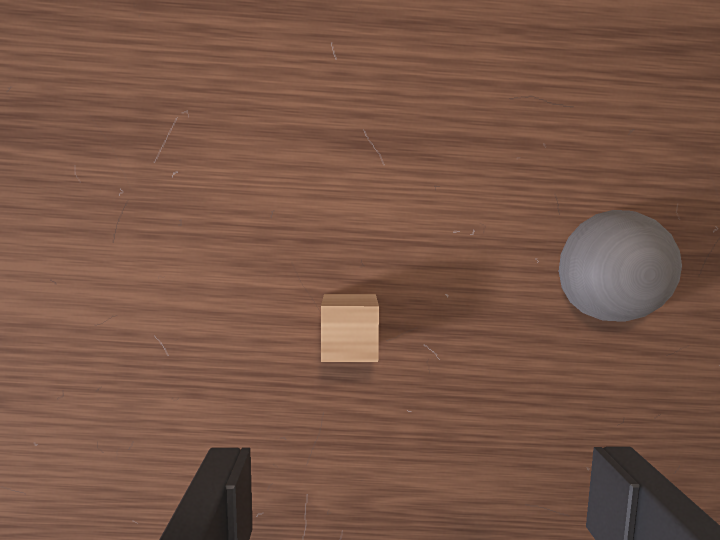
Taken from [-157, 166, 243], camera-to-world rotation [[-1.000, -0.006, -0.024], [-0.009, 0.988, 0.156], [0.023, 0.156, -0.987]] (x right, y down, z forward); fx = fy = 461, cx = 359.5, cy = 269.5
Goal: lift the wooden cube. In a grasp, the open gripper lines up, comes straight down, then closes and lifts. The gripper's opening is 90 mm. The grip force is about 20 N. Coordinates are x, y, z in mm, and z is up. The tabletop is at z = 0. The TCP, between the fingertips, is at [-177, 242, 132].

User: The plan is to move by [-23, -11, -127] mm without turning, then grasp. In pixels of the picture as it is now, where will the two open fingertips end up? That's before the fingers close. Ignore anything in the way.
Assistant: [344, 319] and [511, 320]

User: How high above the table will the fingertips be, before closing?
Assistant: 5 mm

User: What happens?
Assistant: A finger hits the wooden cube on the way in.
